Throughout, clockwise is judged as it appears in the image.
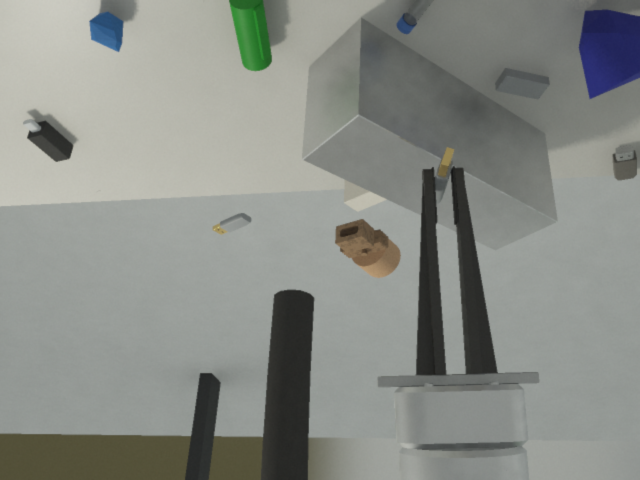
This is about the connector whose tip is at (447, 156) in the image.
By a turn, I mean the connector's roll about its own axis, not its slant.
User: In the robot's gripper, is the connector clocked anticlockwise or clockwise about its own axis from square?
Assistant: clockwise
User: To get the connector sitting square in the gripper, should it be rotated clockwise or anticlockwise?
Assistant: anticlockwise
